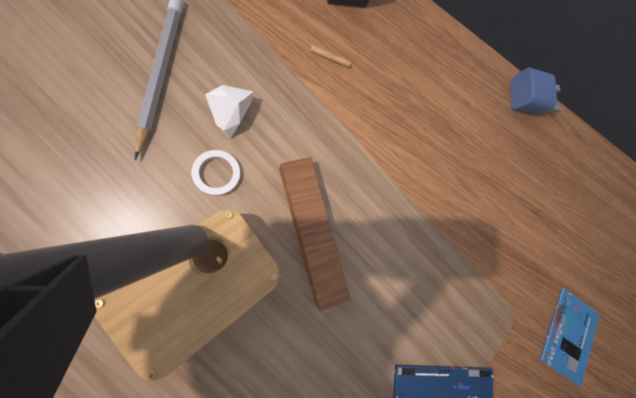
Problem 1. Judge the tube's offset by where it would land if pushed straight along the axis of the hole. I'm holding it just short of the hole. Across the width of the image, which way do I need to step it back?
To the right.

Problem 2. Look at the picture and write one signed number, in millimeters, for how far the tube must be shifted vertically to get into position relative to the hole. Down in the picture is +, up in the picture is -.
+9 mm

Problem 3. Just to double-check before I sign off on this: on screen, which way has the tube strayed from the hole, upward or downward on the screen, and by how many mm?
Upward, 9 mm

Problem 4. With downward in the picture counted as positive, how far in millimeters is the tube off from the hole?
-9 mm

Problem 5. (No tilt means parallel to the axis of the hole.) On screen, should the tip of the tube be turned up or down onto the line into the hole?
down

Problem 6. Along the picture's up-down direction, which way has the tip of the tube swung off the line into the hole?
Upward

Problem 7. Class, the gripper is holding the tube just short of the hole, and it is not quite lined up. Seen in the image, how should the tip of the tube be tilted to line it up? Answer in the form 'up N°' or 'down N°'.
down 7°

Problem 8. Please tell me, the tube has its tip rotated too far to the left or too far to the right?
Too far to the right.

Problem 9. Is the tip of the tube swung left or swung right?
It's swung right.

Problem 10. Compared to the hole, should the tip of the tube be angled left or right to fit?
Left.
